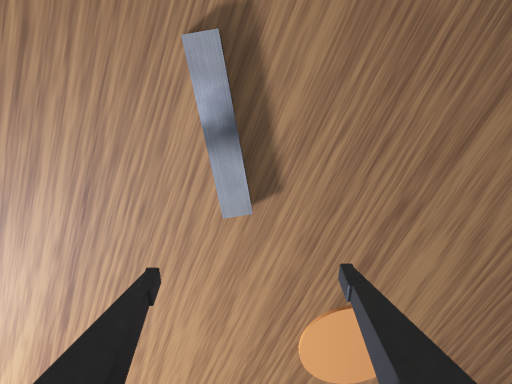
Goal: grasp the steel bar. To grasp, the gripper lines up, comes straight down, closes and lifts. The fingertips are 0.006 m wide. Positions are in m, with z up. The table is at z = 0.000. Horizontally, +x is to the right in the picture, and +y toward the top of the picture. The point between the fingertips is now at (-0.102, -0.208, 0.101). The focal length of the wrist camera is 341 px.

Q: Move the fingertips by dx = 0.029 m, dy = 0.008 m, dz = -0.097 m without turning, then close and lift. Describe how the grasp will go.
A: A finger hits the steel bar on the way in.

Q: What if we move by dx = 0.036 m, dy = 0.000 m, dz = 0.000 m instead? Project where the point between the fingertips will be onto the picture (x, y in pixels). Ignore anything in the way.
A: (329, 272)
